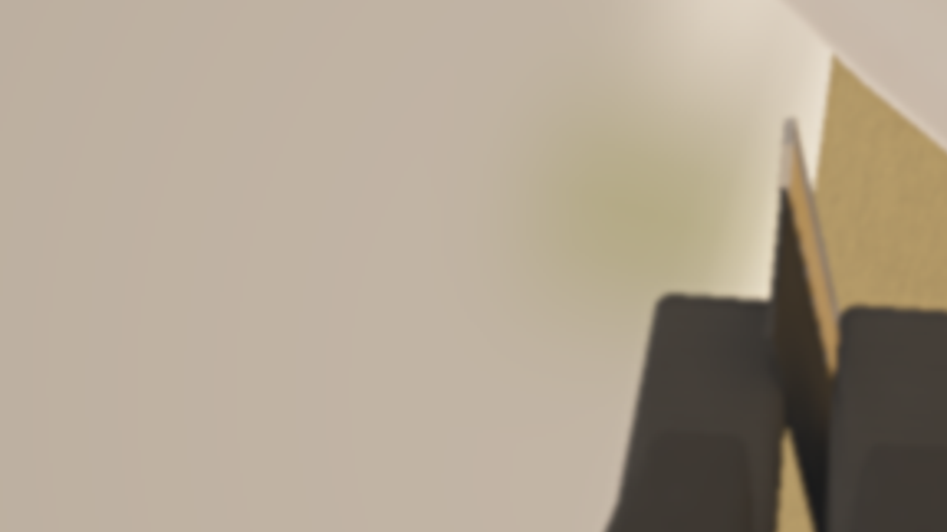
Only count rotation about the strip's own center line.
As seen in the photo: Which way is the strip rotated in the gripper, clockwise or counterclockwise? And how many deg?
14° counterclockwise
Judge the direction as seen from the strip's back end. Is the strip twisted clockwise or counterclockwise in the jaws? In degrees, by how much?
14° counterclockwise
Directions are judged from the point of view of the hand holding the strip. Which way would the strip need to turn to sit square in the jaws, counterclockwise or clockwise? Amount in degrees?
14° clockwise
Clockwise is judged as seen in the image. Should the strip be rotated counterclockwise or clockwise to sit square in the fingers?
Clockwise
